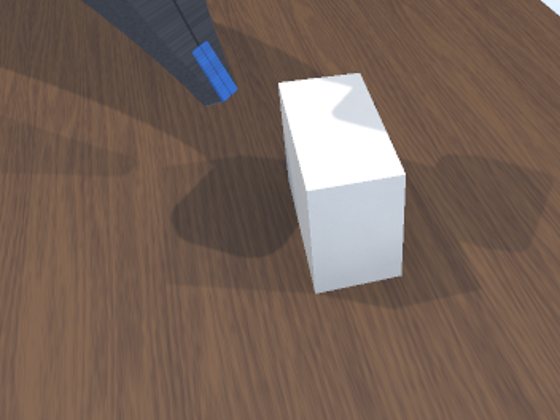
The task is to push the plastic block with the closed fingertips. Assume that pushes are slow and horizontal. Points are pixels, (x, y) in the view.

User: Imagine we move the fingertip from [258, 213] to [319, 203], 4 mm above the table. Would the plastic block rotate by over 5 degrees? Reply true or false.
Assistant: true
